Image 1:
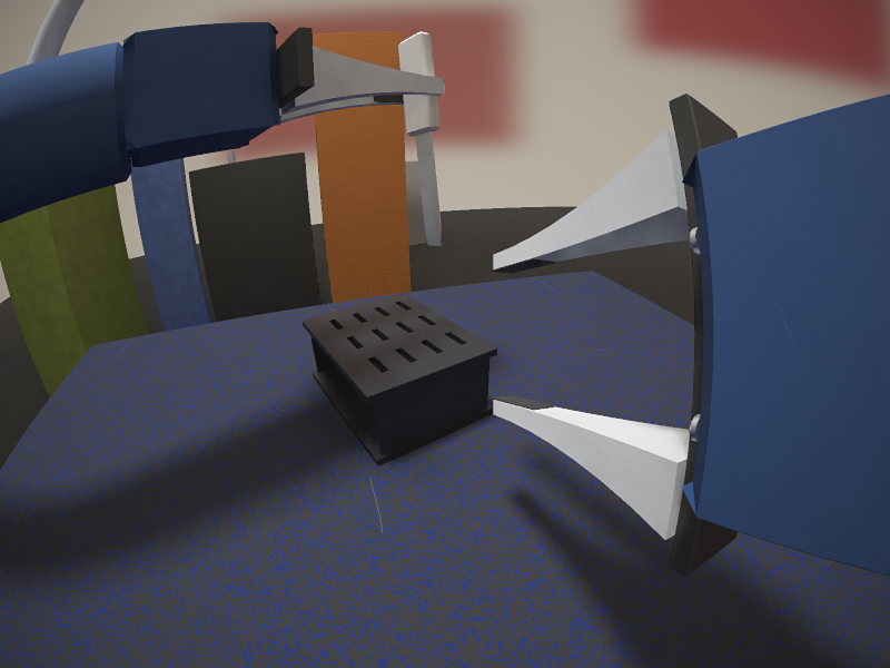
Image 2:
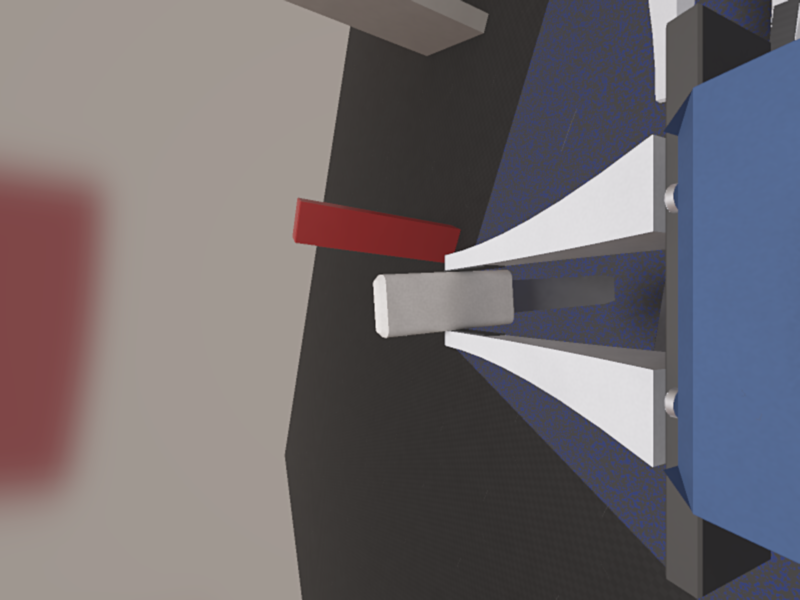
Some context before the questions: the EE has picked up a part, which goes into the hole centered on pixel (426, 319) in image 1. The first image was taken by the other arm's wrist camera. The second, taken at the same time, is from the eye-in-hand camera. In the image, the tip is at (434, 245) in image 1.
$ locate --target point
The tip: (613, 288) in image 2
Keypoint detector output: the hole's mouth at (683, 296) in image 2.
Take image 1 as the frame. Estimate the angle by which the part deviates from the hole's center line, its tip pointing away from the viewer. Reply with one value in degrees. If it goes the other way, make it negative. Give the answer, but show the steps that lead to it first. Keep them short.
If it were straight, the part would be seen about 76° from end-on
It's seen about 83° from end-on
Its tail end leans 83 - 76 = 7° away from the viewer, so its tip points toward the viewer
Answer: -7
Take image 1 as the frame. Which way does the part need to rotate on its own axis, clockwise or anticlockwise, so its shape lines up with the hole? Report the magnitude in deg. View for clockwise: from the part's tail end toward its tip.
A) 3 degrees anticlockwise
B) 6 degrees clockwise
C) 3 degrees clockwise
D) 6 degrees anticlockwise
B
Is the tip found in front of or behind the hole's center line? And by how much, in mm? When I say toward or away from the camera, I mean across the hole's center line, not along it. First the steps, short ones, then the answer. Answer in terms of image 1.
Image 1: tip at (434, 245), hole at (426, 319)
Image 2: tip at (613, 288), hole at (683, 296)
Let g be the gap along the axis, d the offset away from image 1's camera, and s the offset to the right in image 1
s ≈ 6.3 mm
In image 1 it looks 43.8 mm out along the axis: 0.91 g + 0.42 d - 0.01 s = 43.8
In image 2 it looks 0.5 mm across the axis (down is positive): 0.86 d - 0.5 s = 0.5
Solving: g = 46.2 mm, d = 4.2 mm
Answer: behind, 4.2 mm
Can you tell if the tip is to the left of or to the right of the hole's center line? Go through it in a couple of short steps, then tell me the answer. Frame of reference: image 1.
Tip at (434, 245), hole at (426, 319)
Gap along the axis ≈ 46.3 mm
Pushed straight in, it lands at (436, 316)
Its miss has a component of 9.9 px to the right
Scale that way ≈ 1.58 px/mm
Offset = 9.9 / 1.58 = 6.3 mm
Answer: right
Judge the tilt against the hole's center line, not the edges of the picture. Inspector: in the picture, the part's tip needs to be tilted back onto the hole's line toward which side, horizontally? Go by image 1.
Left
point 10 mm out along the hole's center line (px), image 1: (426, 305)
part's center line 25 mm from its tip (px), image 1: (430, 204)
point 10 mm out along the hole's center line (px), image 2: (672, 295)
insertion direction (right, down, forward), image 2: [0.91, 0.07, 0.41]
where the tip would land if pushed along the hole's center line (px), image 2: (668, 295)
